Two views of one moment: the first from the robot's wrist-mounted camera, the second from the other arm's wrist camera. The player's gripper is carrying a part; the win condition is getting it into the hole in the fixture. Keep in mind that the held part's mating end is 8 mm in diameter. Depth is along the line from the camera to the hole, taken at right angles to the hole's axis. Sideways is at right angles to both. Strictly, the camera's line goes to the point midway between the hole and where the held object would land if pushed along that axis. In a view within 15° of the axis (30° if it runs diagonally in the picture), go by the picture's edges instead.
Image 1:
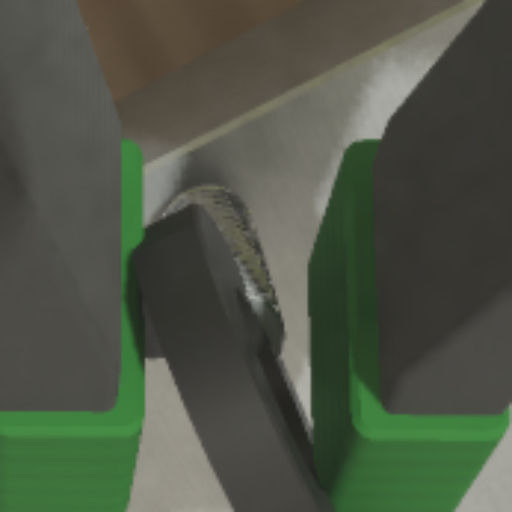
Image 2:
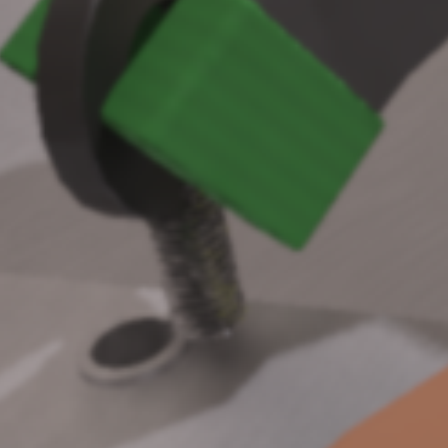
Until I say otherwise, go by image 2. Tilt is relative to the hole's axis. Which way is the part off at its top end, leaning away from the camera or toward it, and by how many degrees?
Toward the camera, 2°

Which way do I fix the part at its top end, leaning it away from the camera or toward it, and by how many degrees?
Away from the camera, 2°

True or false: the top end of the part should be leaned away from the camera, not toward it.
True

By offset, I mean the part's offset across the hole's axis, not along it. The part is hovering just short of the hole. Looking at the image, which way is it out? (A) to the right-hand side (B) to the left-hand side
A

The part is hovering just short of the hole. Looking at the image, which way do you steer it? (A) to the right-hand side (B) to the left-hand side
B
